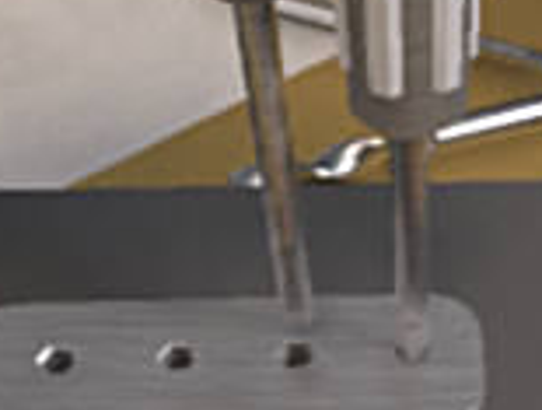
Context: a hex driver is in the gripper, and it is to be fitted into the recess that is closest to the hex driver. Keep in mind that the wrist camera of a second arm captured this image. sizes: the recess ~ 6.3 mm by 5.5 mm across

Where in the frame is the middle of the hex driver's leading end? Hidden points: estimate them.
(298, 318)
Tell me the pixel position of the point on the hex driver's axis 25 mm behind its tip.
(282, 203)
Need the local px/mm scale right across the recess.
5.4
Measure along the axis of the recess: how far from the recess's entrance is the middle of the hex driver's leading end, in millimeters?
8.4 mm
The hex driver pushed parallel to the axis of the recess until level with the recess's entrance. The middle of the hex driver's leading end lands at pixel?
(303, 347)
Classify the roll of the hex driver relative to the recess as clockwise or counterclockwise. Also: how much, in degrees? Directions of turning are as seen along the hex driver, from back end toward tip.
Unclear from this view: probably between 9° clockwise and 25° counterclockwise. I'd look again from closer, or from another side.
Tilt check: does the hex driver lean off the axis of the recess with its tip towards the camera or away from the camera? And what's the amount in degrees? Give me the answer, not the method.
7° towards
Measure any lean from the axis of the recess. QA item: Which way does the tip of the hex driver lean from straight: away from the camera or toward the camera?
The tip leans 7° toward the camera.
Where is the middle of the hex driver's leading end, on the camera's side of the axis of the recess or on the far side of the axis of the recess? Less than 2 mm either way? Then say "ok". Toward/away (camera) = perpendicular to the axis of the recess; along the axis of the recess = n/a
ok
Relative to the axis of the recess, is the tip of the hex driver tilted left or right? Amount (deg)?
1° left
